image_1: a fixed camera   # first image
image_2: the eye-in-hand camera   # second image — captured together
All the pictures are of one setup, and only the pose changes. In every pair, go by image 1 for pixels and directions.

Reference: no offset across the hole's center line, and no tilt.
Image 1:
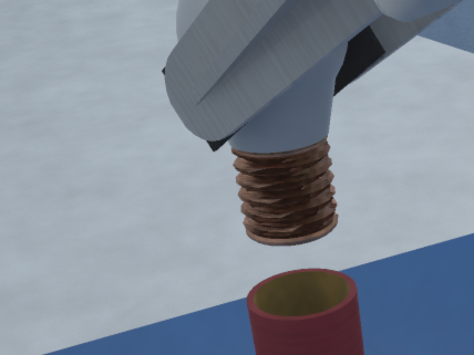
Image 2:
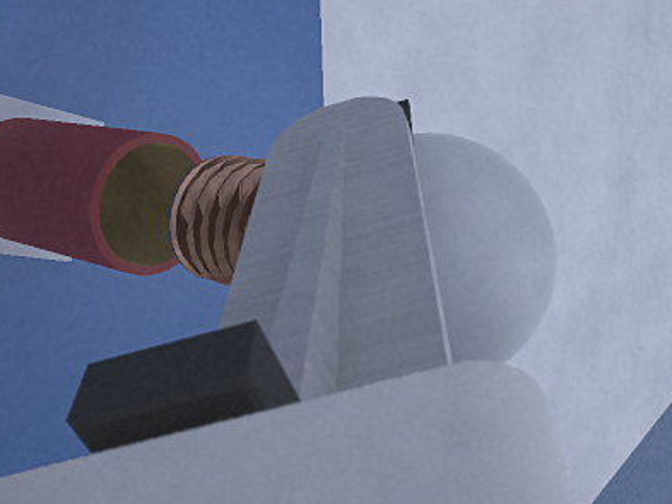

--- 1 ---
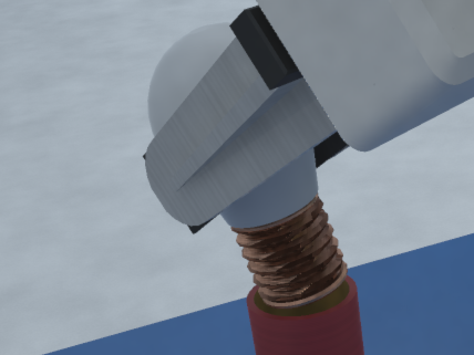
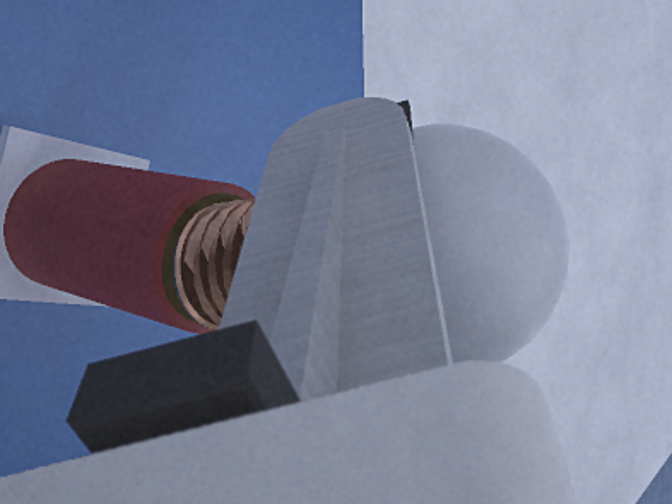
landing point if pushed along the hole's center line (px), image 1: (307, 294)

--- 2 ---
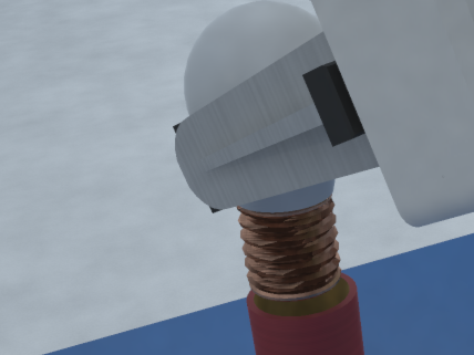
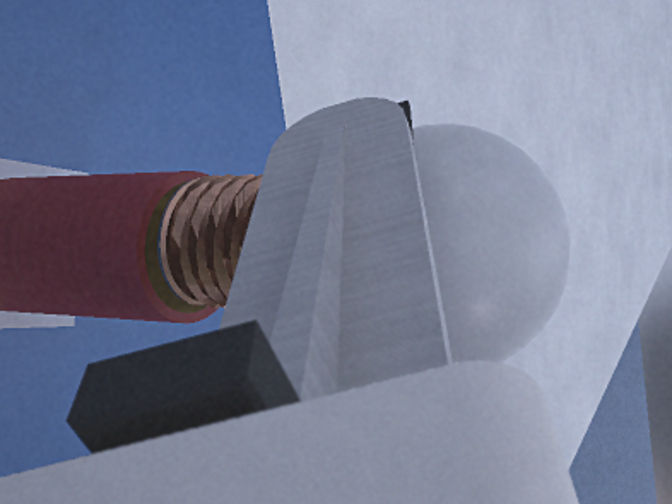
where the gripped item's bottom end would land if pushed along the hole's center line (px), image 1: (298, 302)
